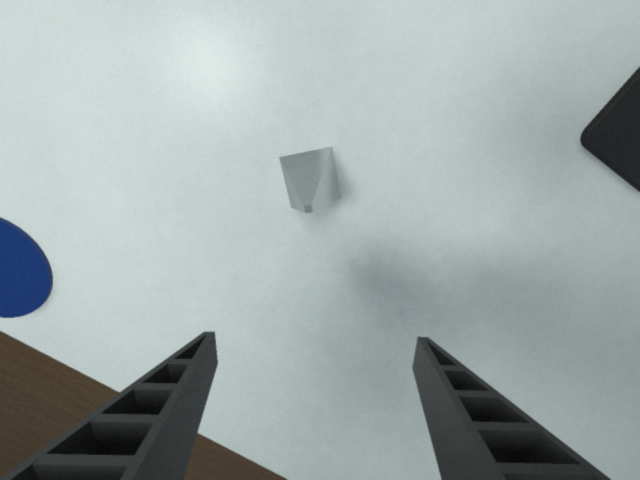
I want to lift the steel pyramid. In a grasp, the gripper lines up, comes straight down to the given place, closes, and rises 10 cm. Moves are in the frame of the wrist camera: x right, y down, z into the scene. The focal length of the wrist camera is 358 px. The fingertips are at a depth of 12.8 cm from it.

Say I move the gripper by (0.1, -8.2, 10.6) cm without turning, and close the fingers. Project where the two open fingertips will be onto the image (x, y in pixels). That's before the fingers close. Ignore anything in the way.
(265, 173) and (373, 177)

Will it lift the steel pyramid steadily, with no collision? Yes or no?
Yes

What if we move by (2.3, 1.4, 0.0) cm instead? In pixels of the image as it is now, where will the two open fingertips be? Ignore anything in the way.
(280, 388) and (477, 392)

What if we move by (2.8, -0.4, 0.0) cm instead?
(296, 335) and (493, 340)

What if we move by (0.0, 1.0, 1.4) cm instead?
(226, 363) and (405, 367)

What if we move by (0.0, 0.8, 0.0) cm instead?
(216, 370) and (414, 375)
